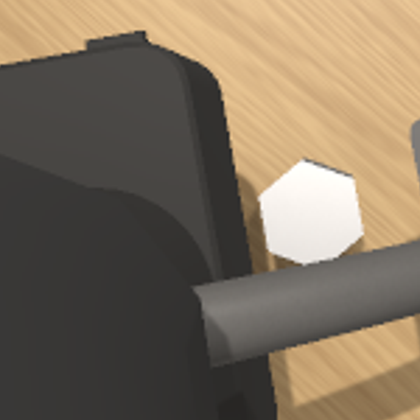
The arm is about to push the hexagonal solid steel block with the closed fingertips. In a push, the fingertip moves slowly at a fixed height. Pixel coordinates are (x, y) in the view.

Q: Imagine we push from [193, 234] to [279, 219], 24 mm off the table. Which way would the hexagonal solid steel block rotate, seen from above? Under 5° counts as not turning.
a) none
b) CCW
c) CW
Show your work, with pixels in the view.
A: In the view, it goes mostly right.
The center of mass is at [312, 211].
The push's line passes through the center of mass.
Pushing right, through the center of mass, slides it with almost no turn.
Answer: a
